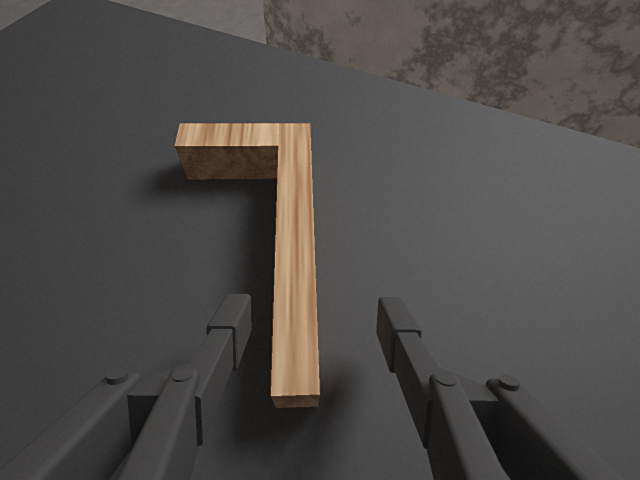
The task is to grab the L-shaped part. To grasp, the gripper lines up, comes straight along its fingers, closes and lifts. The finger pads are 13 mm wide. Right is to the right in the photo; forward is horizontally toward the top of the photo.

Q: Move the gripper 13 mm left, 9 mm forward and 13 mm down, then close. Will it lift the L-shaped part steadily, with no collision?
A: Yes.
